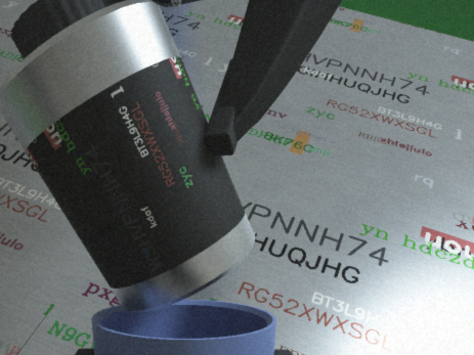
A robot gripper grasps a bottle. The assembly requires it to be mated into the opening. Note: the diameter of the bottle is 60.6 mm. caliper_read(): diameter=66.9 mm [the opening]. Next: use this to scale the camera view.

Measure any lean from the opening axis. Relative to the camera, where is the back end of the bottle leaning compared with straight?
Toward the camera
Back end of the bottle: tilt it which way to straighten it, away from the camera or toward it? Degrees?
Away from the camera, 10°
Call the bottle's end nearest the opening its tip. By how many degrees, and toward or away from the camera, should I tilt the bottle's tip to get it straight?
10 degrees, toward the camera.
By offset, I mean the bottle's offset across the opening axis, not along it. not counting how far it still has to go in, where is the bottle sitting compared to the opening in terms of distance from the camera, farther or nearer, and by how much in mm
farther, 8 mm
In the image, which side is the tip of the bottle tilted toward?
Right
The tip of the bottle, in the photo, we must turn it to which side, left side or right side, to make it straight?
left
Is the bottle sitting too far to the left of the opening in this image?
No
